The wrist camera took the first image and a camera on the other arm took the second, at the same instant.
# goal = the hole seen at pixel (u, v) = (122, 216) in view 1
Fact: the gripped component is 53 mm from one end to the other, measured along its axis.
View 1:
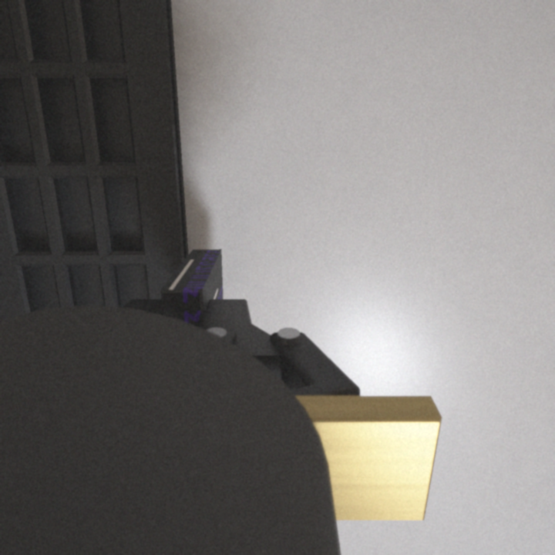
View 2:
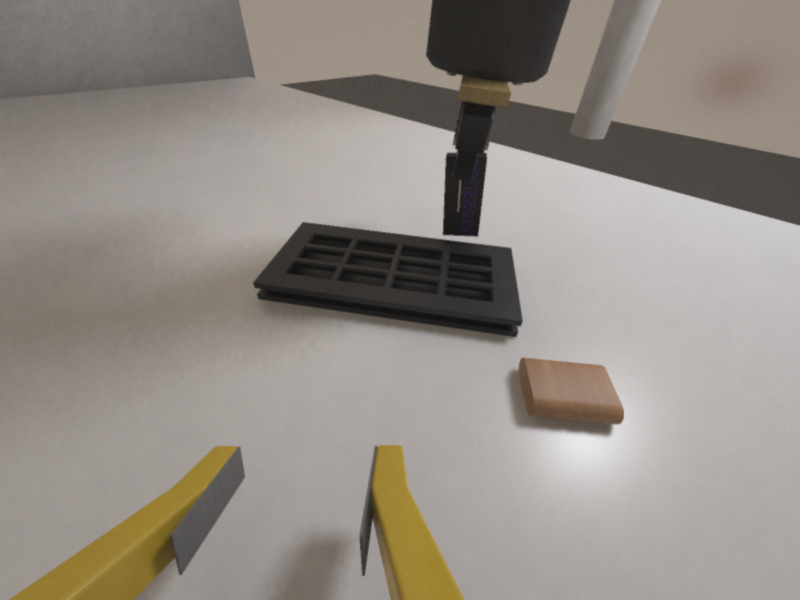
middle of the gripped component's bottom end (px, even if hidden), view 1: [208, 282]
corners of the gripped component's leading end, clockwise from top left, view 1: [195, 250], [219, 250], [222, 312], [198, 313]
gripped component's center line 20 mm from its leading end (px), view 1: [201, 298]
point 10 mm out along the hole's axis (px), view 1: [112, 222]
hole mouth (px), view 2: [422, 252]
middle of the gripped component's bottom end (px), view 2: [460, 233]
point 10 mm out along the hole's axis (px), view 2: [423, 239]
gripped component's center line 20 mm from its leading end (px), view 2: [462, 205]
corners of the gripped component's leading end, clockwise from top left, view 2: [444, 229], [477, 230], [477, 236], [443, 235]
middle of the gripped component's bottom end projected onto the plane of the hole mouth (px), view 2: [460, 234]
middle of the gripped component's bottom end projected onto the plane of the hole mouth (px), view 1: [209, 281]
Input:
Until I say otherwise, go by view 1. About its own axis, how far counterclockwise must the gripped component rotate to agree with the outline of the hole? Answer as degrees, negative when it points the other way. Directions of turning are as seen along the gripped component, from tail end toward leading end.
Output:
0
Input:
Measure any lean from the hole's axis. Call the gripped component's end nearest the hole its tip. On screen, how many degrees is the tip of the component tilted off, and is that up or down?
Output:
5°, down
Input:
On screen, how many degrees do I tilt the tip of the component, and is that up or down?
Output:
5°, up
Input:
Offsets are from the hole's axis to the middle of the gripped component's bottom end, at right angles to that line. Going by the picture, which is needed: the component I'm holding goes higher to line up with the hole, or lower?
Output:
higher
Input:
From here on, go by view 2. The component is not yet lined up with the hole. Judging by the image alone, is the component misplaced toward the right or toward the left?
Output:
Toward the right
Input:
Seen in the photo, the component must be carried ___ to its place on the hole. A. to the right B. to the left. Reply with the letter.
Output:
B
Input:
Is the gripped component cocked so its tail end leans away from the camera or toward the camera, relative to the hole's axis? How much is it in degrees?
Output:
1 degree away
